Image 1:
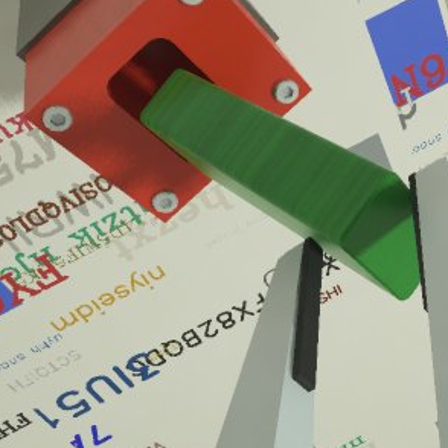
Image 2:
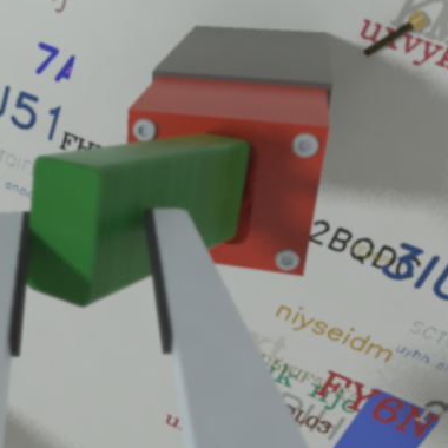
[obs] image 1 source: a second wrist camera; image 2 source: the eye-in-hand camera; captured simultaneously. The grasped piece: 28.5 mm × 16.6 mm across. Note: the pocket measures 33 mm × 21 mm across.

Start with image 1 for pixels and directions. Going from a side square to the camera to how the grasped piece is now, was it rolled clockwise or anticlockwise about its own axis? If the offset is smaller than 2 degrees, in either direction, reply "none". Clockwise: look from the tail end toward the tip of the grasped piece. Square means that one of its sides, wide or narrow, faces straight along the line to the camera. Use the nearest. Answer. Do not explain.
clockwise

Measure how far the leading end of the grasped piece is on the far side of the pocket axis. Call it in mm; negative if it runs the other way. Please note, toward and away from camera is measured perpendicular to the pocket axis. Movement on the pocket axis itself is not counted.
4

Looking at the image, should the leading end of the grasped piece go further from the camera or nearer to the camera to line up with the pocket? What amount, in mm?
4 mm nearer

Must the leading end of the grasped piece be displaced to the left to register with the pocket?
yes

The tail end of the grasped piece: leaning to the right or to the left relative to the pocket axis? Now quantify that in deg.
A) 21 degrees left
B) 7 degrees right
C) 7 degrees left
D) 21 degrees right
D

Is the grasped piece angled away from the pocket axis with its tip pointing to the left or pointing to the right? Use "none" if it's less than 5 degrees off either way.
left
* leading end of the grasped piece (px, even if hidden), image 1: [194, 124]
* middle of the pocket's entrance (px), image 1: [178, 104]
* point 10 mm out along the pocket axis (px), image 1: [184, 119]
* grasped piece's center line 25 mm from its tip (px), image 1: [250, 156]
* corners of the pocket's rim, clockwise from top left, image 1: [98, 88], [160, 30], [250, 117], [193, 169]
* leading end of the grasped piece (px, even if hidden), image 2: [216, 185]
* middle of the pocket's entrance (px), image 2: [217, 192]
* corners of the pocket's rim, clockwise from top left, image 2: [186, 135], [260, 142], [247, 246], [178, 237]
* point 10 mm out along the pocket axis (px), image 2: [213, 205]
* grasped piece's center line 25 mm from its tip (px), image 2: [176, 197]
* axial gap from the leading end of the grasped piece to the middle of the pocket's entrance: 6 mm
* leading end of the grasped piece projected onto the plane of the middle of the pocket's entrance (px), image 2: [218, 178]
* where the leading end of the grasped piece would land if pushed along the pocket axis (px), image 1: [190, 114]

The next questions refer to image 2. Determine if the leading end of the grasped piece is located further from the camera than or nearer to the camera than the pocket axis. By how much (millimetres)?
4 mm nearer

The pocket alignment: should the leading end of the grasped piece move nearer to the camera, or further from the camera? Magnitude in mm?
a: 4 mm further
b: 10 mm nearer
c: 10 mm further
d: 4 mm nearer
a
